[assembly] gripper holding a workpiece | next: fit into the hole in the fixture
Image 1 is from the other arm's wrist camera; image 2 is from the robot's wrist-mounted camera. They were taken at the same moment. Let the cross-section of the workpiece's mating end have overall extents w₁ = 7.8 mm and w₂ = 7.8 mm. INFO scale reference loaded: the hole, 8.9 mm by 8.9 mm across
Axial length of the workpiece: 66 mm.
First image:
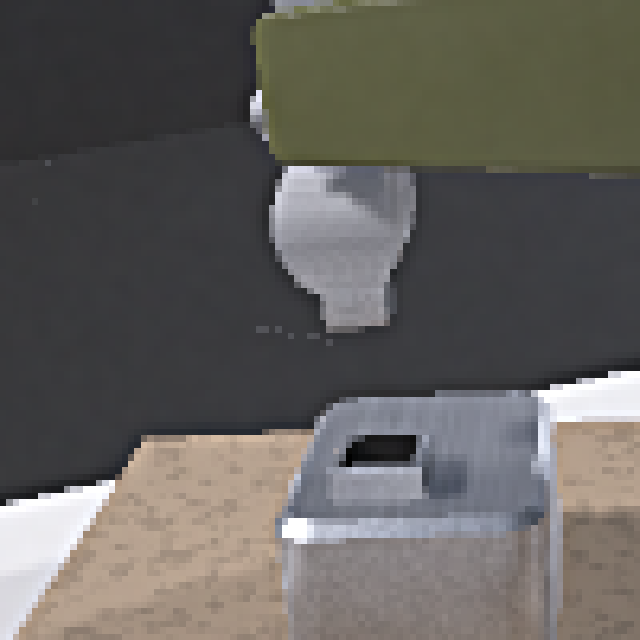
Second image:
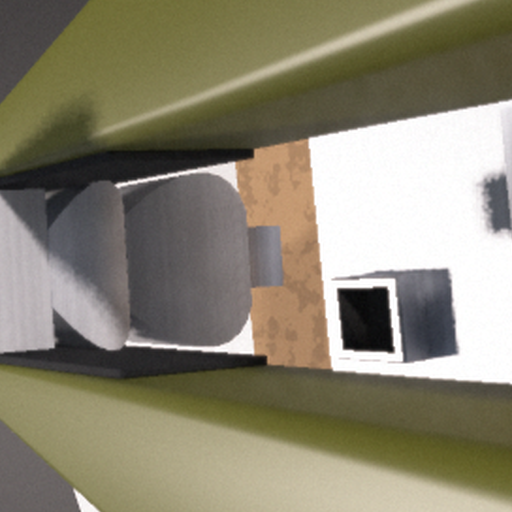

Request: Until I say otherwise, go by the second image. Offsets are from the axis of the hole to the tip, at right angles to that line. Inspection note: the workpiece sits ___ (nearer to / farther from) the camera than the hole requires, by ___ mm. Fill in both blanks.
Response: Farther from, 2 mm
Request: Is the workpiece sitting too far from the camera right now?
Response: Yes
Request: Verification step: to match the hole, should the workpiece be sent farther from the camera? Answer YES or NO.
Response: NO
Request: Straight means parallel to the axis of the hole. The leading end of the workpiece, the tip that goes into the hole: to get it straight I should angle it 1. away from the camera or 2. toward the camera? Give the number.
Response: 1
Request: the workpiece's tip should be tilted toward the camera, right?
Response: no
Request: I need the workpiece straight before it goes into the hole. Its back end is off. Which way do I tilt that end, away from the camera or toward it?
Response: Toward the camera.
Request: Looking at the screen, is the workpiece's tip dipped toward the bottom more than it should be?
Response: Yes
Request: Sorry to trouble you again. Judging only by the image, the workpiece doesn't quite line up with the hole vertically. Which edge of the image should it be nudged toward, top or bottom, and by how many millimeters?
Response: Bottom, 10 mm
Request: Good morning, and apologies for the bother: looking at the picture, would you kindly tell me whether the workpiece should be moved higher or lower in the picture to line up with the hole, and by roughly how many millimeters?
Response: Lower, by 10 mm
